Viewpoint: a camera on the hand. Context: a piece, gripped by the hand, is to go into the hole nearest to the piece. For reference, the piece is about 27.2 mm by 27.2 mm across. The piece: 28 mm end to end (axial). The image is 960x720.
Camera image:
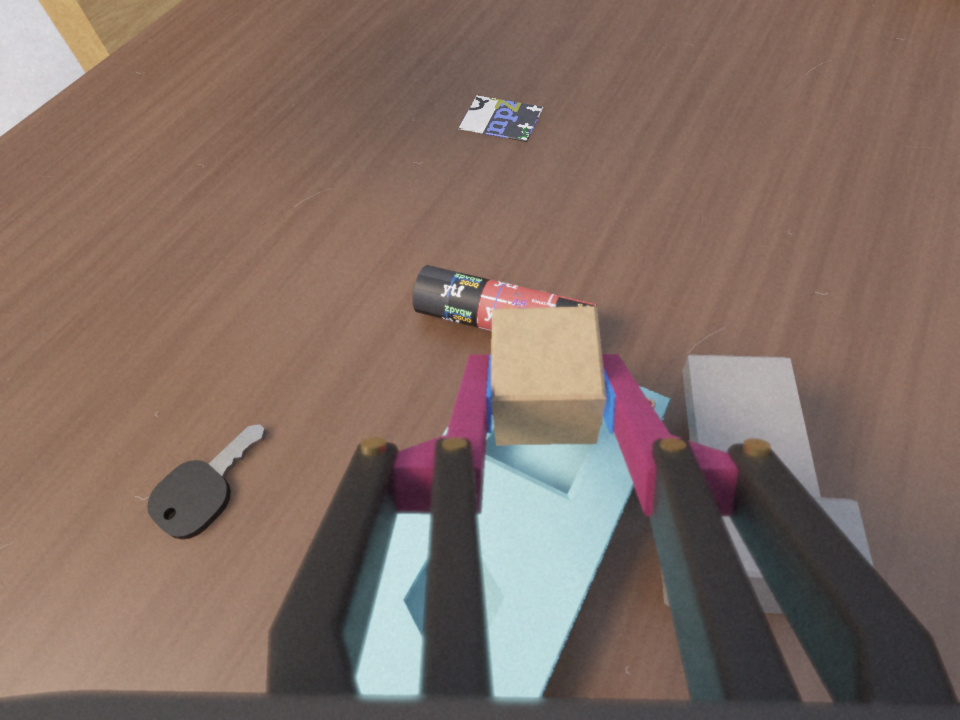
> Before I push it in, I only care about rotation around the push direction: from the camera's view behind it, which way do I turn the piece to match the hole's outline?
Clockwise
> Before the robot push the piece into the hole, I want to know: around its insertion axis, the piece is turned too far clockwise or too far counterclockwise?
Too far counterclockwise
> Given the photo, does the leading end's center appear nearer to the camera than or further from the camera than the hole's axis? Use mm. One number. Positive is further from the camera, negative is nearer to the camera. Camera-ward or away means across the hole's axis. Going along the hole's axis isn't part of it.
0.2
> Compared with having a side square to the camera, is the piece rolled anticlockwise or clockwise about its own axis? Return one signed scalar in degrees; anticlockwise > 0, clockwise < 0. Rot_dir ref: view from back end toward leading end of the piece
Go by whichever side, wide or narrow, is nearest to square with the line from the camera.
4
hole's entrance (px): (544, 430)
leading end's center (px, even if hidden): (544, 402)
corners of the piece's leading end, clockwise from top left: (499, 364), (586, 363), (592, 442), (499, 443)
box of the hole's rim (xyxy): [479, 375, 607, 492]
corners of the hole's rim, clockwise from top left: (523, 375), (607, 411), (567, 492), (479, 449)
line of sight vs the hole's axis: 25°
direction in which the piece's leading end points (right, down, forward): [0.06, 0.54, 0.84]
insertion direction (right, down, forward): [0.06, 0.54, 0.84]
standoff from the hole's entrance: 18.3 mm
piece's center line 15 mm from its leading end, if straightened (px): (545, 375)
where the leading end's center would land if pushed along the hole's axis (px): (543, 429)
